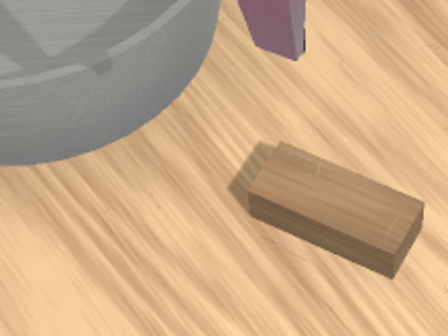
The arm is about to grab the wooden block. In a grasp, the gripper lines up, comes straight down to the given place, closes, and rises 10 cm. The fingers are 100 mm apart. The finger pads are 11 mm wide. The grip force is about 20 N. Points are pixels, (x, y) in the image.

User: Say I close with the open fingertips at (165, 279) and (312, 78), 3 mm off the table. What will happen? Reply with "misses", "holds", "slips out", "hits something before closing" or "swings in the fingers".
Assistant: misses
